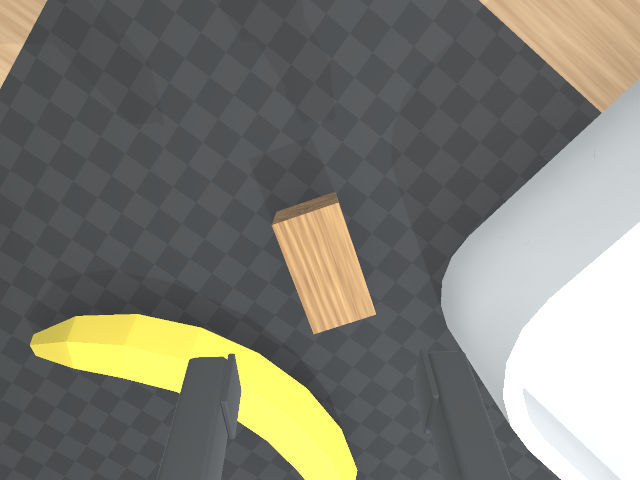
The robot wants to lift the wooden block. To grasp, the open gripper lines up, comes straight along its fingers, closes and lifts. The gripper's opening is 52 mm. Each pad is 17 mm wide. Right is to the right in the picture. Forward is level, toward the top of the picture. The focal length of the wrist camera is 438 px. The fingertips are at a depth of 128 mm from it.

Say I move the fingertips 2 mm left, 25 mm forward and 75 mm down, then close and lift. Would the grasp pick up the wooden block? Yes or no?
Yes
